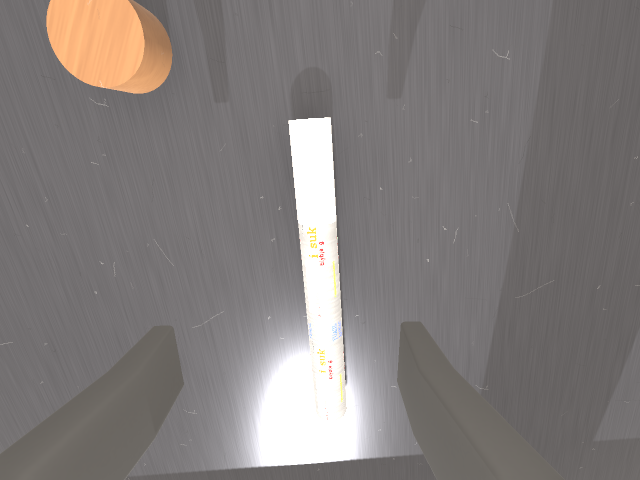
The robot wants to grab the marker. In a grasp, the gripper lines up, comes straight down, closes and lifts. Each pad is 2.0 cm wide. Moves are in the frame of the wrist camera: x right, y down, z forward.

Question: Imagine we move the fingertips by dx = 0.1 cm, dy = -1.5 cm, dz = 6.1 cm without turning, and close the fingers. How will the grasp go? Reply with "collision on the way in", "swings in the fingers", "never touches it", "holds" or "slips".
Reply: holds
